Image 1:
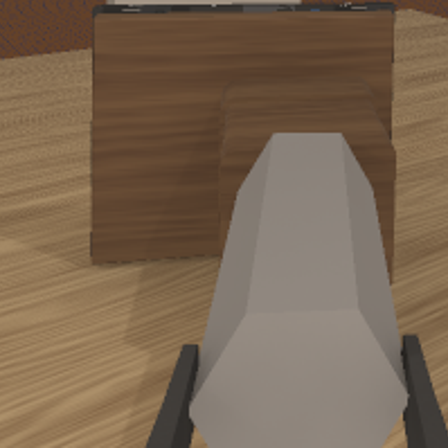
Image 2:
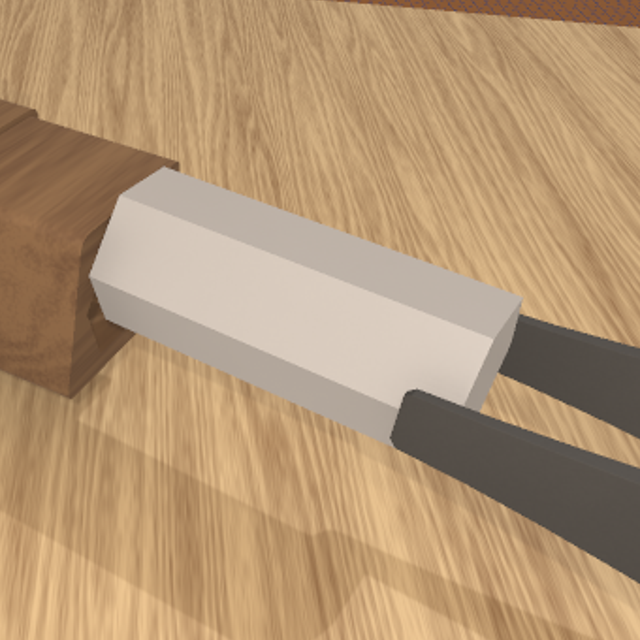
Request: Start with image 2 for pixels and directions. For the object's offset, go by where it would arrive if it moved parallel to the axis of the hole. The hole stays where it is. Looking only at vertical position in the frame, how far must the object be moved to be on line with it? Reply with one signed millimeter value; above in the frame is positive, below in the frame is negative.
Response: -9 mm

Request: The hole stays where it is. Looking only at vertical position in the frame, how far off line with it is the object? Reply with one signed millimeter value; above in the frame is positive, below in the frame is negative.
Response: +9 mm

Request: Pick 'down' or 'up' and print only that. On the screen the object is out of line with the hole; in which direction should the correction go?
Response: down

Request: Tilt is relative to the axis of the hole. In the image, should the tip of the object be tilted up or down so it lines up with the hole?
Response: down

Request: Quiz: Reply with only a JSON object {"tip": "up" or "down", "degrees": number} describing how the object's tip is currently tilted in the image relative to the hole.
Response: {"tip": "up", "degrees": 2.8}

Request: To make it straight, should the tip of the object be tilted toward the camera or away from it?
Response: The tip should be tilted 4.1° toward the camera.

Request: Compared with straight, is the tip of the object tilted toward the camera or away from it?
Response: The tip is tilted 4.1° away from the camera.

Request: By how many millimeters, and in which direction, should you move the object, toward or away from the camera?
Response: 7 mm away from the camera

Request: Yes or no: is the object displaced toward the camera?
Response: Yes
